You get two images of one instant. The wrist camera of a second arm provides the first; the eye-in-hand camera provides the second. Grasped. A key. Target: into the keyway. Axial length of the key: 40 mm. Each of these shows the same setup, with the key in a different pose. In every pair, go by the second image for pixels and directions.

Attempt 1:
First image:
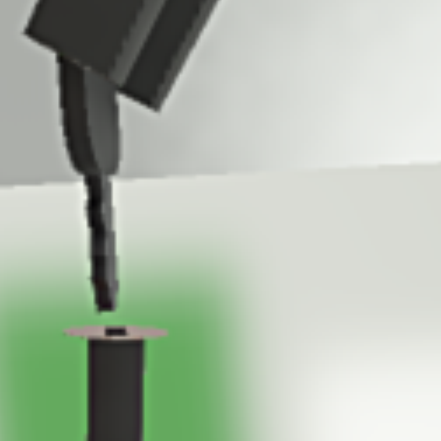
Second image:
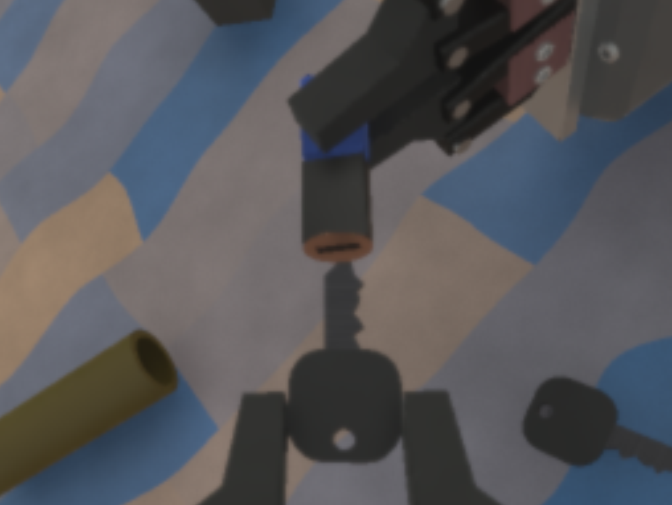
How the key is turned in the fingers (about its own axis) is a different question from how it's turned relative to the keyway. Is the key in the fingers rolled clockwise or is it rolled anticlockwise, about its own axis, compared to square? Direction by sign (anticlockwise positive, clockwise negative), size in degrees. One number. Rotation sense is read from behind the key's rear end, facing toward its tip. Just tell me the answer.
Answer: 0

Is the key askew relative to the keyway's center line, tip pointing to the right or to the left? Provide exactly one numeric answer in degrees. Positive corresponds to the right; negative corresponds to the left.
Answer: 2

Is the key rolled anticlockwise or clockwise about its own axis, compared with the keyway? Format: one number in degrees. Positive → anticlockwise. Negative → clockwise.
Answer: -11

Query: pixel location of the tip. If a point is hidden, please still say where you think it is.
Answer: (345,263)

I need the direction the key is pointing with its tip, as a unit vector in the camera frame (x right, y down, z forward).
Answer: [0.03, -0.97, 0.23]

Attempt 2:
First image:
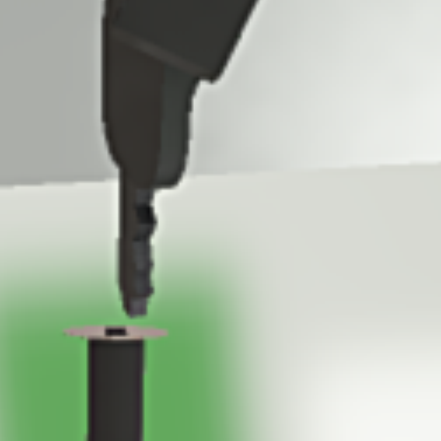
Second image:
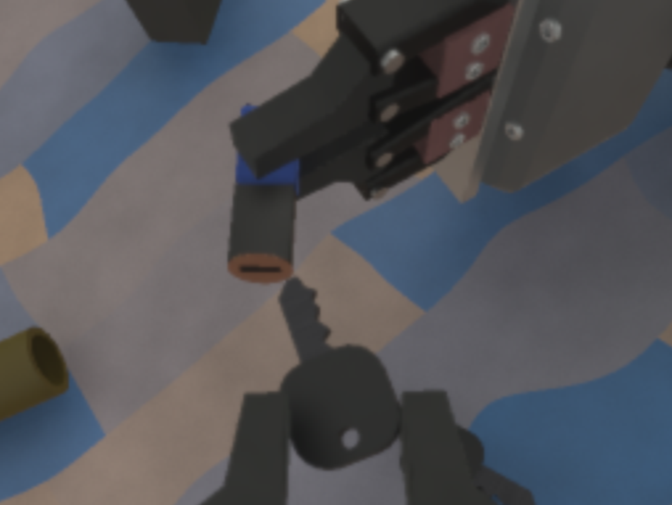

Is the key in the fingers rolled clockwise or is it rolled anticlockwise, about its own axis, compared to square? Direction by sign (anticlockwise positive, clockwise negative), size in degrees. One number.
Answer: 17

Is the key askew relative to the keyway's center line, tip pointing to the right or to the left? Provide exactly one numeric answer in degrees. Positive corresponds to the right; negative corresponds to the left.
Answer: -21

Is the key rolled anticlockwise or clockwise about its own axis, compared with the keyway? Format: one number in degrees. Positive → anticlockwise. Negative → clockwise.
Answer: 17

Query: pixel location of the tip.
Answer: (293,279)

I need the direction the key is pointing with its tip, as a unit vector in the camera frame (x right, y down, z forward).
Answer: [-0.30, -0.88, 0.38]
